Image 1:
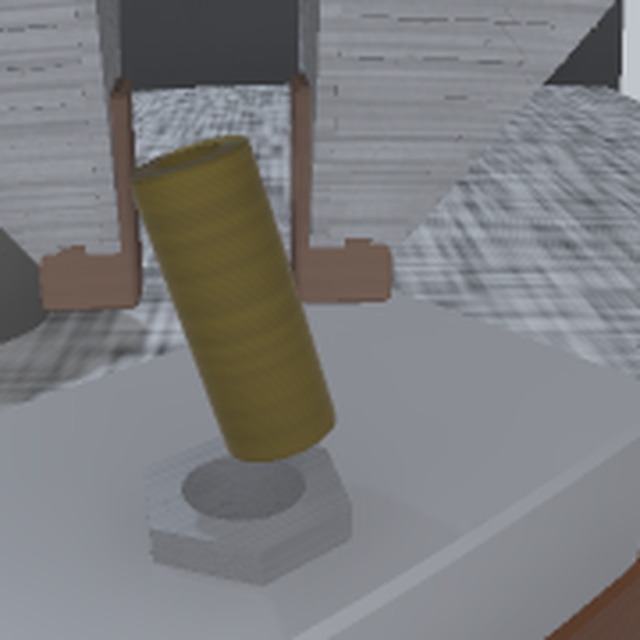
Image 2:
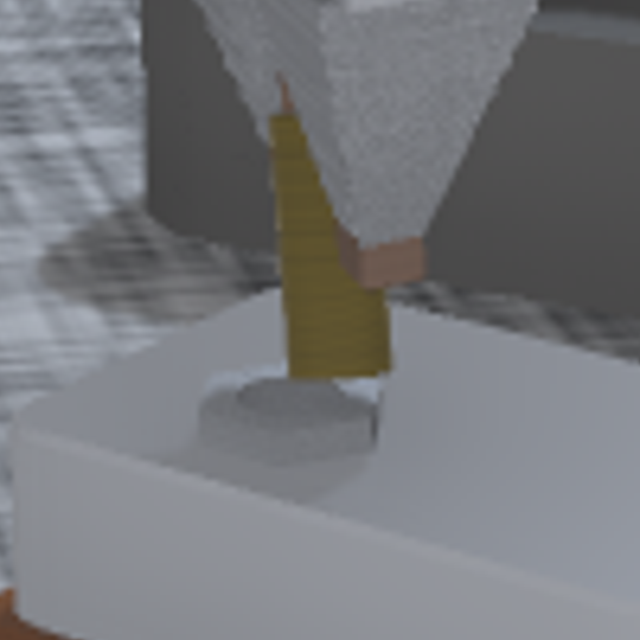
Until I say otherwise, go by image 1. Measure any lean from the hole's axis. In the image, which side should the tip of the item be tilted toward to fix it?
Left

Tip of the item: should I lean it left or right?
Left.

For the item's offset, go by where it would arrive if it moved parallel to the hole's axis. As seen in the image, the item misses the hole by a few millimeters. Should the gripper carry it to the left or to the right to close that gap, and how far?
To the left, 4.1 mm

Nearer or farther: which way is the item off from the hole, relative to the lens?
Farther

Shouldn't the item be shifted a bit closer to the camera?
Yes

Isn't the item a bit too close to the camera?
No
